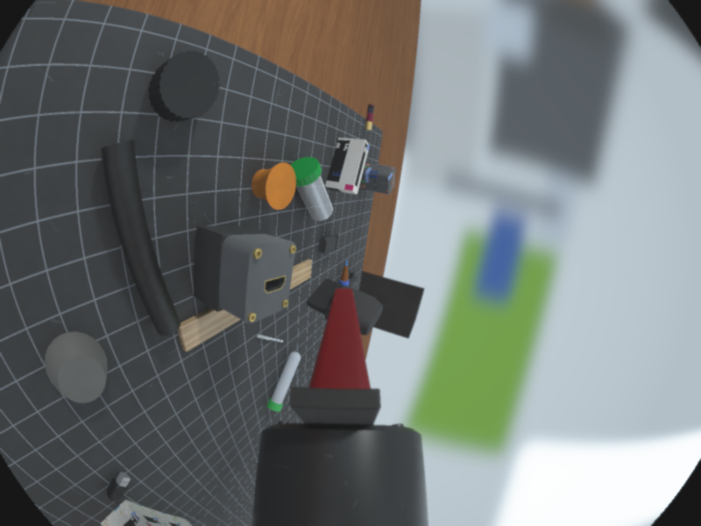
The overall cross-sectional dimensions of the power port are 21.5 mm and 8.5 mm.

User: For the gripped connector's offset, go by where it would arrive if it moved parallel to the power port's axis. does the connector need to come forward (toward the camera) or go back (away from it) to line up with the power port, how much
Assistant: back, 5 mm
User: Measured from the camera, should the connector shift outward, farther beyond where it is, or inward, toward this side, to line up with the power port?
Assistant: Outward
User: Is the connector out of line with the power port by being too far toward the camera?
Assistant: Yes
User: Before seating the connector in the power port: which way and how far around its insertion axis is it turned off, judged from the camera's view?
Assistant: counterclockwise 33°
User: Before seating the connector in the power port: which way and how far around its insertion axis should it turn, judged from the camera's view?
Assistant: clockwise 33°
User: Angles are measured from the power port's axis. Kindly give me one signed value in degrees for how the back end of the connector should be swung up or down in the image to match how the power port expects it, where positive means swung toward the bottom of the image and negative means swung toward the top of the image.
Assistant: -6°
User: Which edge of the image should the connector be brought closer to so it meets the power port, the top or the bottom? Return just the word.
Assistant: bottom
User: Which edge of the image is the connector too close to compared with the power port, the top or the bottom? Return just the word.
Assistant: top
